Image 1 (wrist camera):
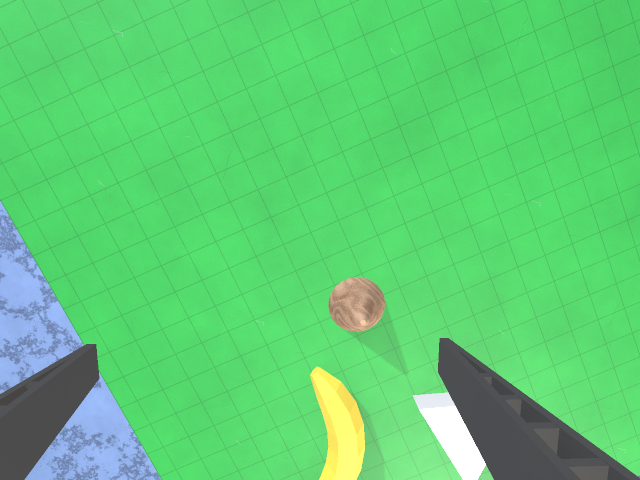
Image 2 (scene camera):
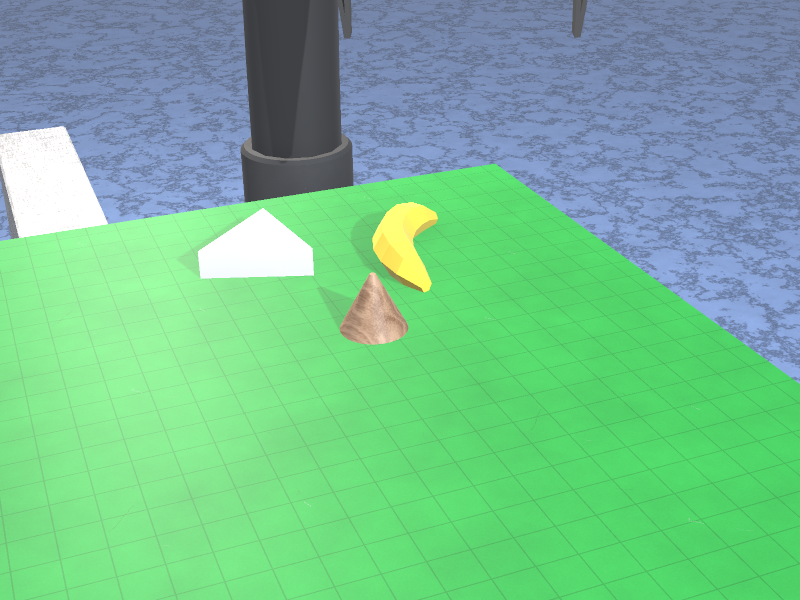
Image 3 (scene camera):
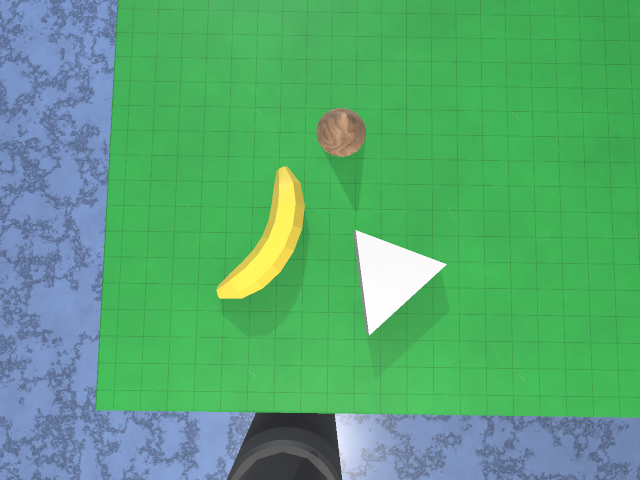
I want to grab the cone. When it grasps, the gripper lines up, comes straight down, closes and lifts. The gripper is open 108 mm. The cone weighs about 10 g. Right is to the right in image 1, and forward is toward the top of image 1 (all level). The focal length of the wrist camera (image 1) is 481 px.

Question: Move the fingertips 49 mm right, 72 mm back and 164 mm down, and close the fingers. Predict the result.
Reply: The fingers miss it, and close on air.

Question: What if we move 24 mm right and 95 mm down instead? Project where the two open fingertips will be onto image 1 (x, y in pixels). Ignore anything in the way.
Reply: [222, 279] and [432, 276]

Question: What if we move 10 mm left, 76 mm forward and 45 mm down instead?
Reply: [102, 120] and [388, 121]

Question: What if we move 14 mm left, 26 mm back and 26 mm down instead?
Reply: [93, 396] and [379, 390]

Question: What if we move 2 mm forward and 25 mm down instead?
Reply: [125, 326] and [419, 322]

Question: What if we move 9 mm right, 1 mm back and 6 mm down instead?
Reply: [133, 356] and [460, 350]

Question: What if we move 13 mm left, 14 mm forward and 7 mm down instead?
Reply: [61, 310] and [394, 305]

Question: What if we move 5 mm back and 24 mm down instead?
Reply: [126, 344] and [419, 339]
